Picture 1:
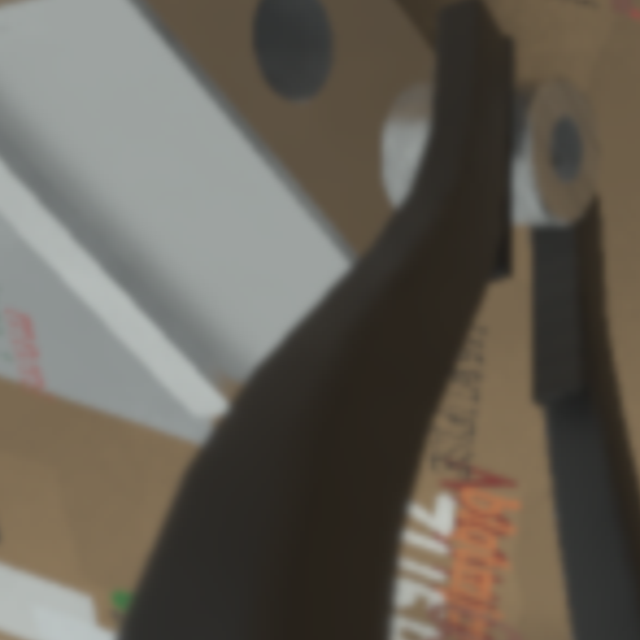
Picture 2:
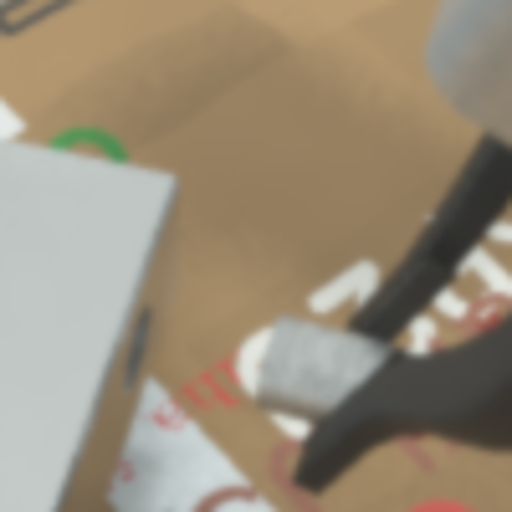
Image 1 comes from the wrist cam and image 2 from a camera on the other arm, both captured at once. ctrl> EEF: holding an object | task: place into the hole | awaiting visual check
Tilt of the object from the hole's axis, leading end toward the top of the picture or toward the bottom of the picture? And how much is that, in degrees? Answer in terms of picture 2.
Up, 2°
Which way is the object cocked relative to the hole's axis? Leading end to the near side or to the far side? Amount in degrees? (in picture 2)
Far side, 6°
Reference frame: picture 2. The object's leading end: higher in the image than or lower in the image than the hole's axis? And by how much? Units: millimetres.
Higher, 3 mm
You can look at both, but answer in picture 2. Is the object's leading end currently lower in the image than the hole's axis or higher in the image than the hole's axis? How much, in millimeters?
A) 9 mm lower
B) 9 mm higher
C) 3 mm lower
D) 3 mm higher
D
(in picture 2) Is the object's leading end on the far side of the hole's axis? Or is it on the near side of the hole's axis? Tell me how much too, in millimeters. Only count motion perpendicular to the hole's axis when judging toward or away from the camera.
Near side, 15 mm
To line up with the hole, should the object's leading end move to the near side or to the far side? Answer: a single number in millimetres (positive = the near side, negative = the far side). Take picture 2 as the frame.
-15
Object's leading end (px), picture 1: [423, 152]
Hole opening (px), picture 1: [294, 39]
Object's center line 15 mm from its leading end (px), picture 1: [550, 149]
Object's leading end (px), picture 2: [270, 361]
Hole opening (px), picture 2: [137, 349]
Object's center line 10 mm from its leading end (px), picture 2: [340, 381]
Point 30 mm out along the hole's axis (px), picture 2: [333, 399]
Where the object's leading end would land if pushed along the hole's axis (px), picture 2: [124, 325]
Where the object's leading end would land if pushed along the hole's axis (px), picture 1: [267, 177]
